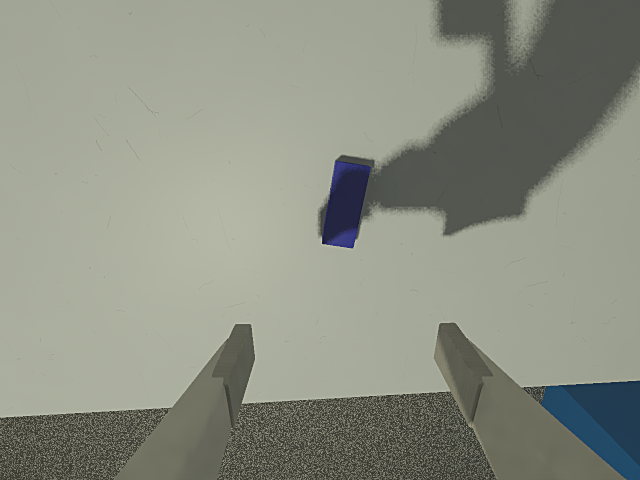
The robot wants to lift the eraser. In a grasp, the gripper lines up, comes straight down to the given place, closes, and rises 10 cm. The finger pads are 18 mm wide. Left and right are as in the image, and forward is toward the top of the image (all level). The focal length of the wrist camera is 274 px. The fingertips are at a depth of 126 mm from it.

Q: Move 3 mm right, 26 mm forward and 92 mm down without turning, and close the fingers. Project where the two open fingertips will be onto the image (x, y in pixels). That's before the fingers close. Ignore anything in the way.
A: (283, 228) and (396, 227)

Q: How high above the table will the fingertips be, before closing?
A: 8 mm

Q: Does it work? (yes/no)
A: yes
